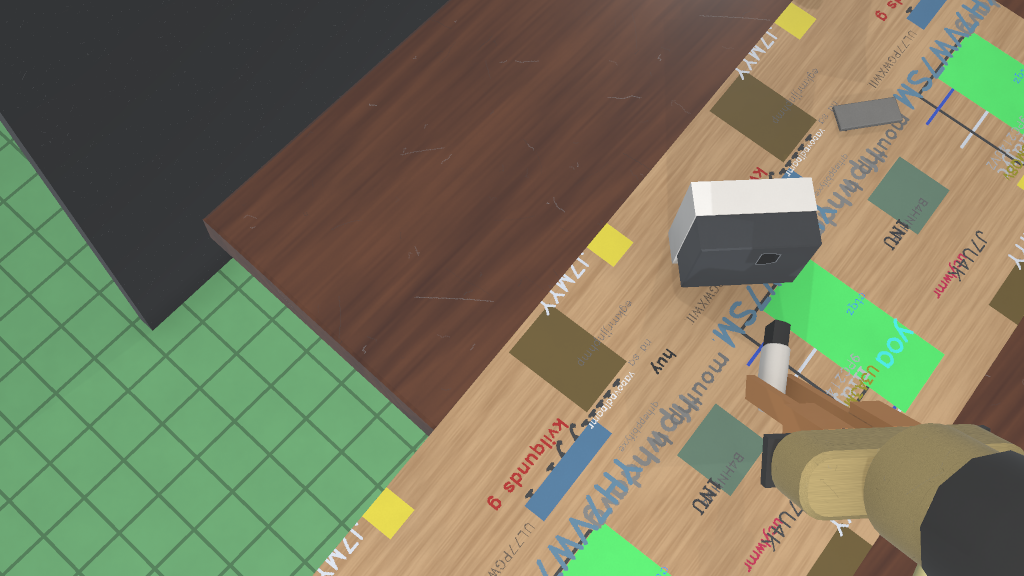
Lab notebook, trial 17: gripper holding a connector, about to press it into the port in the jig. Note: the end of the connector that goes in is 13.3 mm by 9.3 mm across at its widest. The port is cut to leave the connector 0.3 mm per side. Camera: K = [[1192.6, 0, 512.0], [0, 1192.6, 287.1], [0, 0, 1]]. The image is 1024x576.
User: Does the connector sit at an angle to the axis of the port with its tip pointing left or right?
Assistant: Right
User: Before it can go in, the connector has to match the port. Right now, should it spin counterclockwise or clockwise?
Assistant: counterclockwise
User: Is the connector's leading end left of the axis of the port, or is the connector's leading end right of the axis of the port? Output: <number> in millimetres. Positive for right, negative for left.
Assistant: 0.0
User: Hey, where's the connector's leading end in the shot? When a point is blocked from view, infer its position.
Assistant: x=778, y=324
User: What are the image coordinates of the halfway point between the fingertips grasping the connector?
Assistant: x=767, y=385
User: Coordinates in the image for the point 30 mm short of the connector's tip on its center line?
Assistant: x=772, y=380
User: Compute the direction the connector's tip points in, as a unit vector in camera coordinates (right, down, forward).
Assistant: [0.19, -0.93, 0.33]
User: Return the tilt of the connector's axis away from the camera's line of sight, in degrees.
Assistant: 71°
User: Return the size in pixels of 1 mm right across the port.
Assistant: 2.0
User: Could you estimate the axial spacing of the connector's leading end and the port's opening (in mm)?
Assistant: 36.3 mm
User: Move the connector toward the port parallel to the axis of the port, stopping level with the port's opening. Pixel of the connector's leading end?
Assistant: x=768, y=259
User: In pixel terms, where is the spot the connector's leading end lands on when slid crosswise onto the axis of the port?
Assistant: x=778, y=324
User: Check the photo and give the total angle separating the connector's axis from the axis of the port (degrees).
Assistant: 15°
